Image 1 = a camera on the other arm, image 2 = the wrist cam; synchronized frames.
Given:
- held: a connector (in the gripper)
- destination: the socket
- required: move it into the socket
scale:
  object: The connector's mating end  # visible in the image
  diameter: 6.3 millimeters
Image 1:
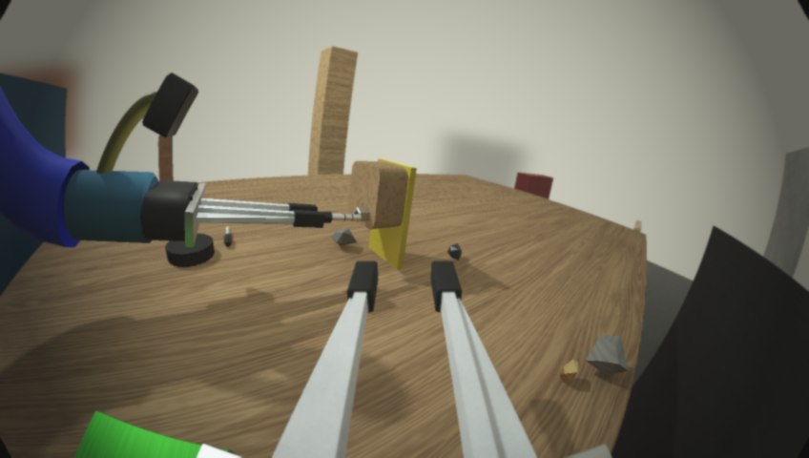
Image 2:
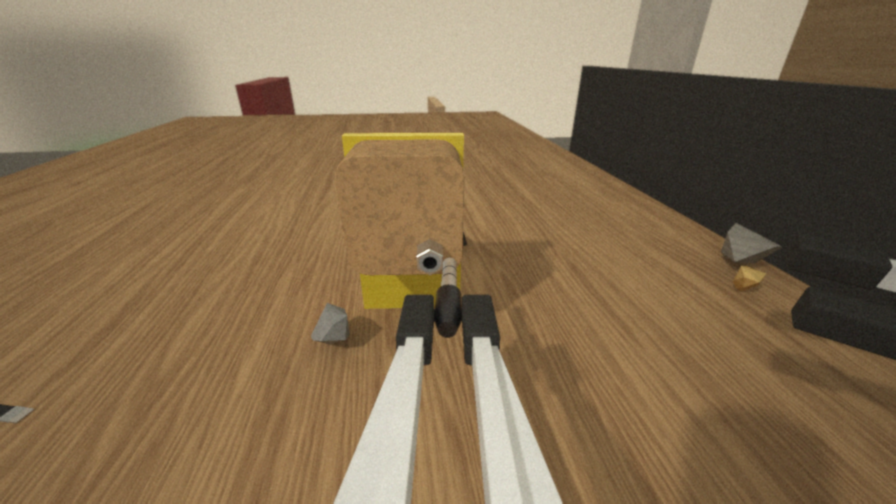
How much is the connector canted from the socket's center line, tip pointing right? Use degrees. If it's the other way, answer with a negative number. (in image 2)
3.4
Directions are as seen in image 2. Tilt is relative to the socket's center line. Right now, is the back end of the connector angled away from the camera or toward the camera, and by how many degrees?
Toward the camera, 4.3 degrees
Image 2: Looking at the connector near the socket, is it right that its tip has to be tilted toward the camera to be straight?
Yes
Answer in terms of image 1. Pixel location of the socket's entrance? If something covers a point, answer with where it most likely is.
(356, 214)
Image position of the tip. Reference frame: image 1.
(360, 217)
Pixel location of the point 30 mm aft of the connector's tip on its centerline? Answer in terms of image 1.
(330, 217)
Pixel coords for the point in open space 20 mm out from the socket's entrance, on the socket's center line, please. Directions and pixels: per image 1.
(337, 216)
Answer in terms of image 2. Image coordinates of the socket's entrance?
(429, 262)
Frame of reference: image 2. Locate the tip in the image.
(449, 262)
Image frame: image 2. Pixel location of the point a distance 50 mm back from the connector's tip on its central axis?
(447, 325)
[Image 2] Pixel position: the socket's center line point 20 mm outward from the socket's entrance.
(429, 286)
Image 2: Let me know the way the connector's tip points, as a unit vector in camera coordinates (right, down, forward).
[0.02, -0.41, 0.91]
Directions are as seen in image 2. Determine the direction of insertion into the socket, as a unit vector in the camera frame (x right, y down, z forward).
[-0.04, -0.48, 0.88]
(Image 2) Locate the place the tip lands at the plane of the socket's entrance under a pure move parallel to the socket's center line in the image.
(449, 262)
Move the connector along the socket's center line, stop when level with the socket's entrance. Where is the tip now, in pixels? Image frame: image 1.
(361, 217)
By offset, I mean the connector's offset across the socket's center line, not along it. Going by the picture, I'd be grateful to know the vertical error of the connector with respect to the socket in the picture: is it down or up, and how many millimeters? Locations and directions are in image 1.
Down, 3 mm
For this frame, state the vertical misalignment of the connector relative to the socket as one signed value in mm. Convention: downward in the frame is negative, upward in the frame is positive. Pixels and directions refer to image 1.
-3 mm
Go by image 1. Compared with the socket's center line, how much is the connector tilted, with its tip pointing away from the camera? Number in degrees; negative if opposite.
-1.9
